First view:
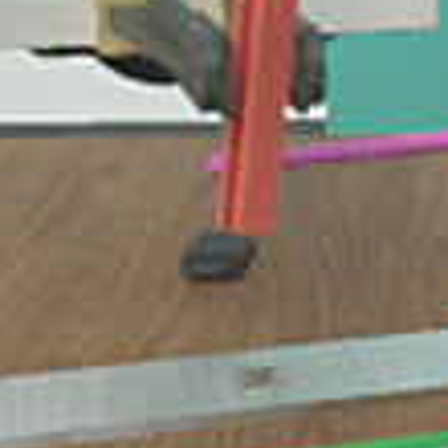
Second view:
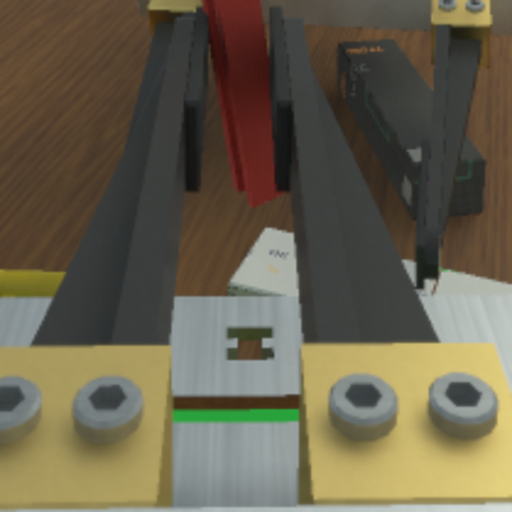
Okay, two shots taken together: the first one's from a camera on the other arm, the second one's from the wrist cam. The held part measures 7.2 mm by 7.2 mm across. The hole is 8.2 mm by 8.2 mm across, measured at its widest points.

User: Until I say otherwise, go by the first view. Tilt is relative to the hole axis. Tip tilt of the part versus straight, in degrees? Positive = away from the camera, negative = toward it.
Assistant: -5°

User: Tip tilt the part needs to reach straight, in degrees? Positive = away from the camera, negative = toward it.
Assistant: +5°

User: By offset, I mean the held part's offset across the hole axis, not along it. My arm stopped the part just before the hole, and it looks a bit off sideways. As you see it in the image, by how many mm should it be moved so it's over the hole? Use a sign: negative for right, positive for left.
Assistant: -1.6 mm

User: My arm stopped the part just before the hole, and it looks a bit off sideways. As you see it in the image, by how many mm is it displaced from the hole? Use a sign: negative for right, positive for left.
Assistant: +1.6 mm

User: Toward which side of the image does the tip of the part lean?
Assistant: Left

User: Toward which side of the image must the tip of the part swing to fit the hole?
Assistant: Right

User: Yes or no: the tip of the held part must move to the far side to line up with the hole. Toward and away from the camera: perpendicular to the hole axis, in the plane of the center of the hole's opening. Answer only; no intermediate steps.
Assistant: yes

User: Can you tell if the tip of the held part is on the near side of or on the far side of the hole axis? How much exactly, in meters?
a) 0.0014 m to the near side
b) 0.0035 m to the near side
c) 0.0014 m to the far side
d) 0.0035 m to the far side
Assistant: a

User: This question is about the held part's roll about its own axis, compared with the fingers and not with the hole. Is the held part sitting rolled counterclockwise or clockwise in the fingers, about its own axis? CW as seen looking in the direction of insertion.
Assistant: counterclockwise

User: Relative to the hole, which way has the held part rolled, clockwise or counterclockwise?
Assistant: counterclockwise

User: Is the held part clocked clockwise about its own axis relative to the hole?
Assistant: no
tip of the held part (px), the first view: (245, 229)
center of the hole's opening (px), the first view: (261, 376)
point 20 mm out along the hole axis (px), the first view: (256, 272)
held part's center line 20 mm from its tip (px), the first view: (256, 110)
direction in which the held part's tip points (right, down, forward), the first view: [-0.12, 0.94, 0.31]
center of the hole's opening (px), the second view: (249, 342)
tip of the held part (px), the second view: (261, 190)
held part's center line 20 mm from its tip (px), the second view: (244, 85)
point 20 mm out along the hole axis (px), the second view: (251, 238)
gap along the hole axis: 0.0283 m
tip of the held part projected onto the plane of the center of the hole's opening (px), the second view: (260, 338)
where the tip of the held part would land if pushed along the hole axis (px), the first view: (252, 380)

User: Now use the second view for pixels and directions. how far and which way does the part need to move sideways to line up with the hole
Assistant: 1.8 mm left

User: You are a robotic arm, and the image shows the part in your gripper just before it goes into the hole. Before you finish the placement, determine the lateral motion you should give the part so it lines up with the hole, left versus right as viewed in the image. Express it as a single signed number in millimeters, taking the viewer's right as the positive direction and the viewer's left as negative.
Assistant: -1.8 mm
